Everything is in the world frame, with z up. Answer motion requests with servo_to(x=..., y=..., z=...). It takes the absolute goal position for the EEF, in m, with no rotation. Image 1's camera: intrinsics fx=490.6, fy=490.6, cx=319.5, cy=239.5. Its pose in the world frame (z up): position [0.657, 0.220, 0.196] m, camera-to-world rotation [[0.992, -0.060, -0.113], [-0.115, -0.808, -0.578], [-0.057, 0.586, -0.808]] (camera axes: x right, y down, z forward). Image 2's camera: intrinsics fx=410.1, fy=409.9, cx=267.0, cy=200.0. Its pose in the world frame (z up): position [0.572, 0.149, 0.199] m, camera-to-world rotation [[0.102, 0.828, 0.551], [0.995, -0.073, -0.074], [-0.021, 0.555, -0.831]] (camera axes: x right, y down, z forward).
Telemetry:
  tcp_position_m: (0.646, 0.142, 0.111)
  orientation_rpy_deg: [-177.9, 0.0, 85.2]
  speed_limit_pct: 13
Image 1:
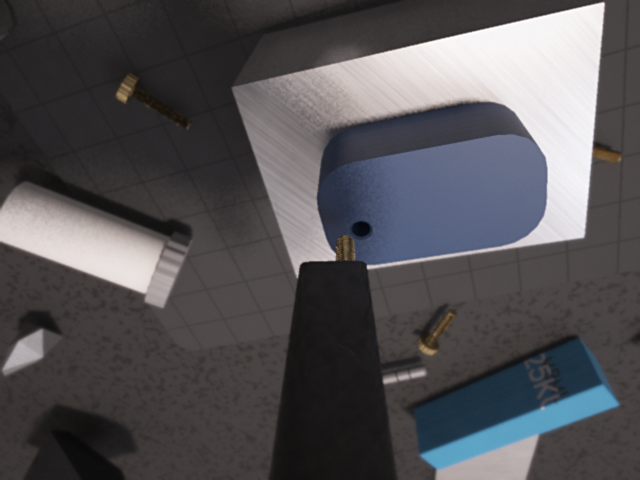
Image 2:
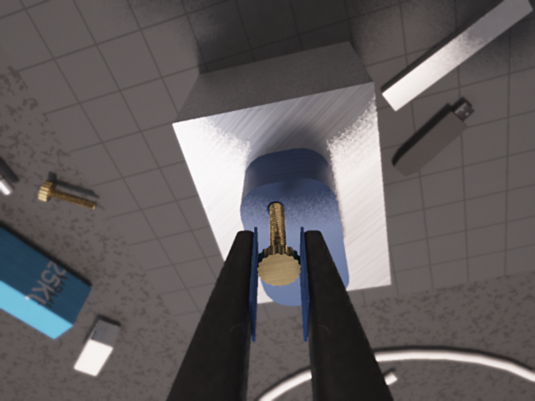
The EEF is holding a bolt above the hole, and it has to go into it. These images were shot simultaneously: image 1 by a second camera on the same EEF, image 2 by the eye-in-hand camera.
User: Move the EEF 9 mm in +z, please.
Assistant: servo_to(x=0.646, y=0.142, z=0.120)
